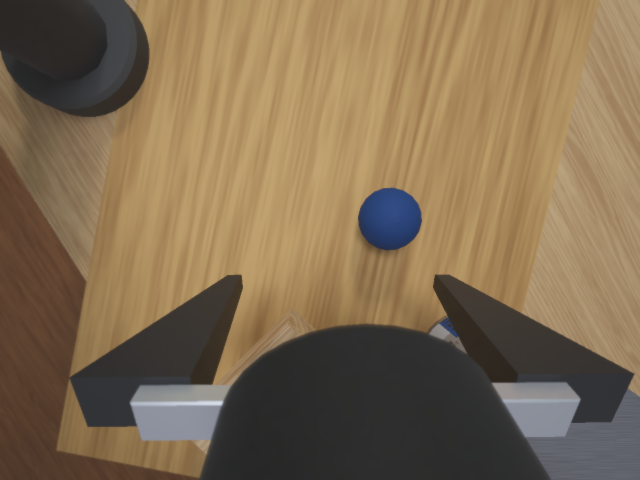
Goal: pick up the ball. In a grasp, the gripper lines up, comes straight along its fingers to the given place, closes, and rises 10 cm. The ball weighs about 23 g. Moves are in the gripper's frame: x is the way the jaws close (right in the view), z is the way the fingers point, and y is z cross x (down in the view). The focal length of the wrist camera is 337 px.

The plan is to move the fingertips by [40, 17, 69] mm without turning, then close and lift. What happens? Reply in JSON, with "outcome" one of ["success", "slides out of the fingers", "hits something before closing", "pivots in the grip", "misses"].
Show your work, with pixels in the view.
Open fingertips: [329, 250] and [457, 250]
Their height above the table: 34 mm
Way in: clear.
Between the pads: nothing. They close 1 mm short of it.
Answer: {"outcome": "misses"}
